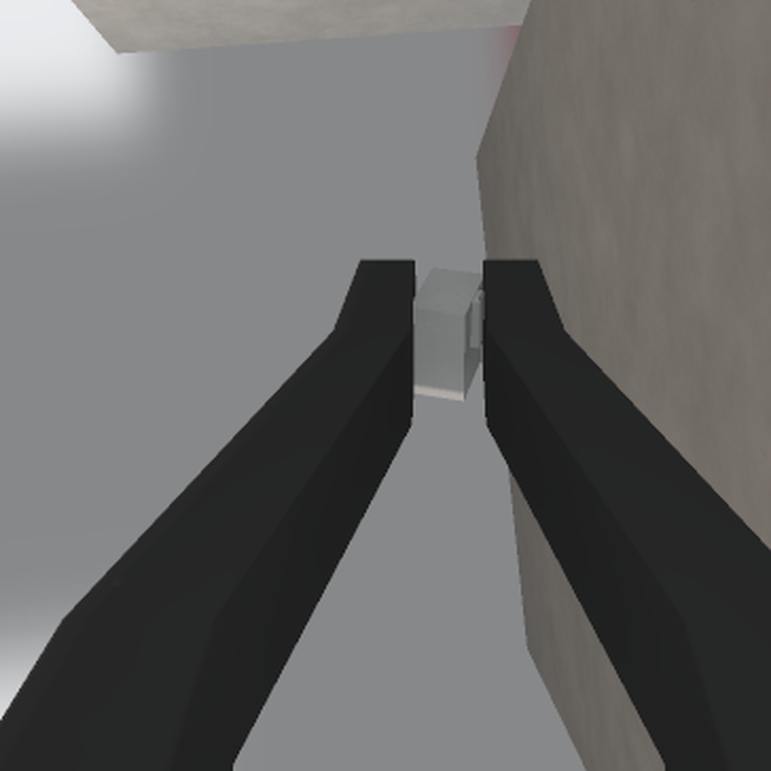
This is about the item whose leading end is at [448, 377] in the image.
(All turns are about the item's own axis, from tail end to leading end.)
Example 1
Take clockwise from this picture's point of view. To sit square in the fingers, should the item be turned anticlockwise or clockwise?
anticlockwise
